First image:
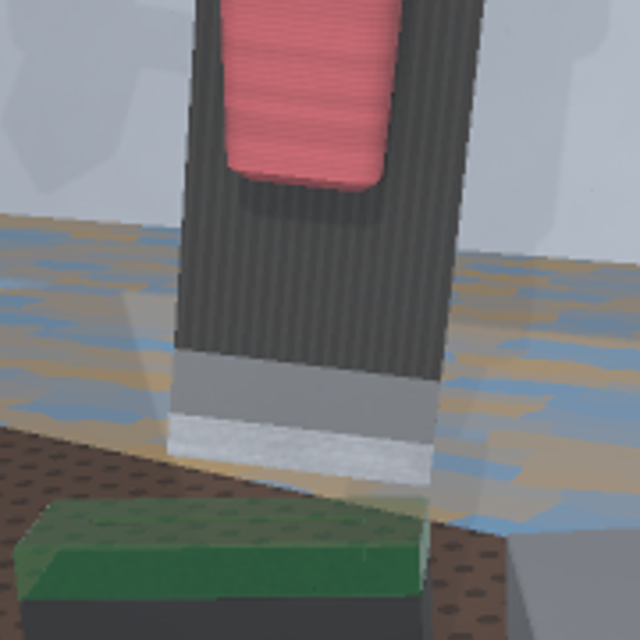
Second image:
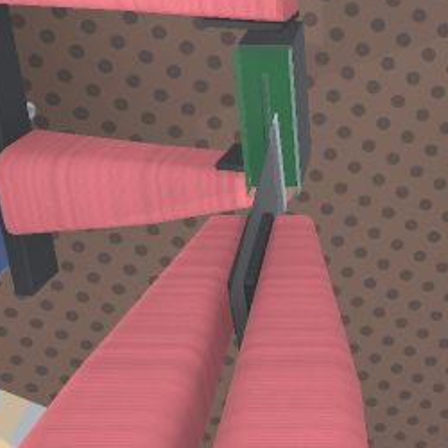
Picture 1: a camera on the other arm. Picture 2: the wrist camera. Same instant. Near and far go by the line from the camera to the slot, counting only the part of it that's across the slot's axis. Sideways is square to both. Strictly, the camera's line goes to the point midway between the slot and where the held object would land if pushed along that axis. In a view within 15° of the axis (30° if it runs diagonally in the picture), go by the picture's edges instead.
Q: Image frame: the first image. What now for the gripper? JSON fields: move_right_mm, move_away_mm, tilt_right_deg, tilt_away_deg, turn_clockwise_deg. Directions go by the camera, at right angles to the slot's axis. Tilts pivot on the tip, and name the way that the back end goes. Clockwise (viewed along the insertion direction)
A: {"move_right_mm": -6.5, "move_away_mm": -2.2, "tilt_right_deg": -8, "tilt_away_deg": 0, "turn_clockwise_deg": 0}

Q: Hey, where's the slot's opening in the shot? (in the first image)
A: [228, 519]

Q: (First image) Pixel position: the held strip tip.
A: [298, 470]

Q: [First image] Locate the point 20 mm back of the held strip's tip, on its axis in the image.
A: [318, 255]

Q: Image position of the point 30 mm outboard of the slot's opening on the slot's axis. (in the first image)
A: [202, 187]

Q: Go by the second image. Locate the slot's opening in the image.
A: [266, 128]

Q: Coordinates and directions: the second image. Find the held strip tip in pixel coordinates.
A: [281, 159]

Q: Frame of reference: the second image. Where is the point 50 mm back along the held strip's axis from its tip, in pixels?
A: [243, 330]

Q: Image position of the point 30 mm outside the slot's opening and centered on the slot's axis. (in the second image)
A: [236, 194]

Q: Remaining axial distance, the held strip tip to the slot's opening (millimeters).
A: 3 mm

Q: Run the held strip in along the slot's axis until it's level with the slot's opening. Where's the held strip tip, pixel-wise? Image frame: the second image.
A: [283, 152]

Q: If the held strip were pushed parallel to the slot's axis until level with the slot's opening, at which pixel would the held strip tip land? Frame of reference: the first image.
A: [301, 505]
